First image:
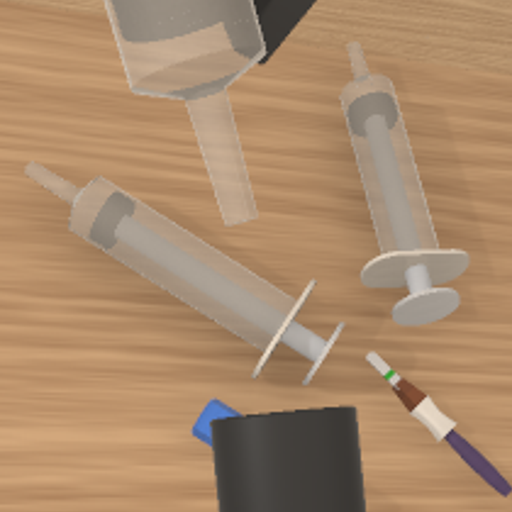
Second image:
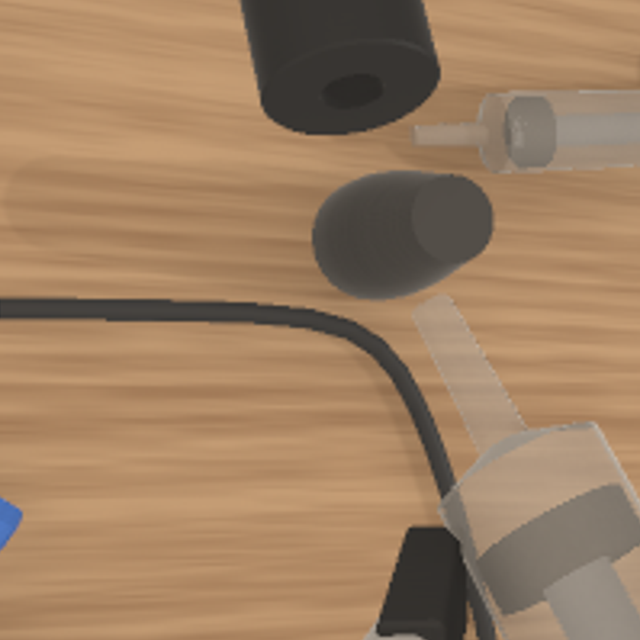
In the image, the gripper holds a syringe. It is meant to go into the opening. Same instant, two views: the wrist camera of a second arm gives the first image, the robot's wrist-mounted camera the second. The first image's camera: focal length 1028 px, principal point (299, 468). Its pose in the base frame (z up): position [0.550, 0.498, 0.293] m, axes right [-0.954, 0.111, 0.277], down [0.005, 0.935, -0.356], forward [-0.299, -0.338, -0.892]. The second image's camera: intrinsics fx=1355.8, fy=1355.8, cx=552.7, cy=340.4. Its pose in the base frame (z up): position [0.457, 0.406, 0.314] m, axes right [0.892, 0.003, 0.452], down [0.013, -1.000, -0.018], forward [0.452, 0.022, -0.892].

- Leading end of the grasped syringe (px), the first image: (241, 221)
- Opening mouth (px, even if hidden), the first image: (283, 412)
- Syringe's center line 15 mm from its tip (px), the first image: (211, 116)
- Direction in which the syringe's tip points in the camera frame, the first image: [0.27, 0.94, 0.19]
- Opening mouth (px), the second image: (352, 91)
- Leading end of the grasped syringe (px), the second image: (430, 306)
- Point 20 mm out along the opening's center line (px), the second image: (388, 245)
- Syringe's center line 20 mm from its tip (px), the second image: (513, 459)
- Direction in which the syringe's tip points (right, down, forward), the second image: [-0.47, -0.84, 0.26]
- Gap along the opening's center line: 27.8 mm
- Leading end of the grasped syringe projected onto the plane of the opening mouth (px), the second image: (379, 91)
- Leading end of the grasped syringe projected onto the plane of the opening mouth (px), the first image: (260, 414)

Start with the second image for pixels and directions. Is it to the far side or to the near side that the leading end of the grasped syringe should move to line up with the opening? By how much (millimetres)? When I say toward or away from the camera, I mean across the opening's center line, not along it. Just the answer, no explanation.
1.3 mm to the near side

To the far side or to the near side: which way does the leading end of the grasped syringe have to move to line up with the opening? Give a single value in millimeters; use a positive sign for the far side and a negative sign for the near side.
-1.3

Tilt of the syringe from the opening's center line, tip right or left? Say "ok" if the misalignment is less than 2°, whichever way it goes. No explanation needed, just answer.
Left

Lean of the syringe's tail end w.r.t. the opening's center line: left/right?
Right

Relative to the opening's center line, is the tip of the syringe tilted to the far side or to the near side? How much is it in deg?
0°

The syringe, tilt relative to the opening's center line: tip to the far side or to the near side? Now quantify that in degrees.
0°

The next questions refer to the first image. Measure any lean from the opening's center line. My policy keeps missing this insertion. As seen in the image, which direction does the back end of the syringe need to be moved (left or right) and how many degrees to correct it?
Right, 11 degrees

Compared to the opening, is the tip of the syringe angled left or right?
Right.
